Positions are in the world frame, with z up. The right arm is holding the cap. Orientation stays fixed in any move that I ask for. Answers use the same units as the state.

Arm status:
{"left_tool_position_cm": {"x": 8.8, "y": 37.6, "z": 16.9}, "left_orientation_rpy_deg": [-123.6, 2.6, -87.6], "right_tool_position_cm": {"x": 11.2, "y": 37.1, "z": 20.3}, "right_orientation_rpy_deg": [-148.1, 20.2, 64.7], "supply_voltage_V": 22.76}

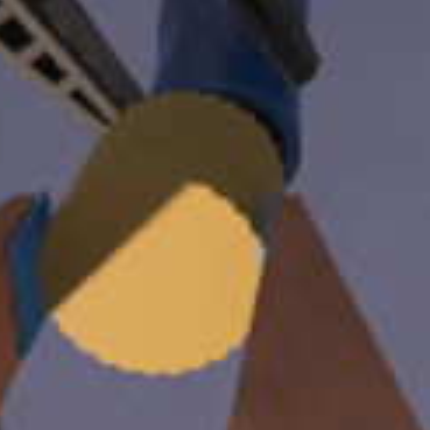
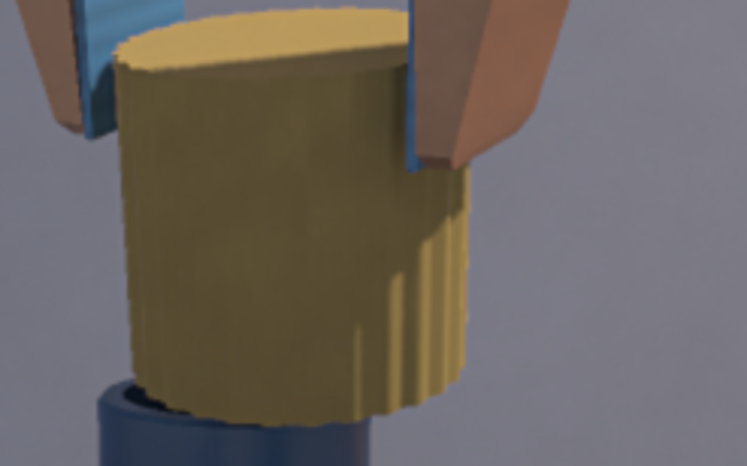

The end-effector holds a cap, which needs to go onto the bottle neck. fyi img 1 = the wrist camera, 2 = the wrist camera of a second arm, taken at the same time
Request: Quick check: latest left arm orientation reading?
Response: [-123.6, 2.6, -87.6]
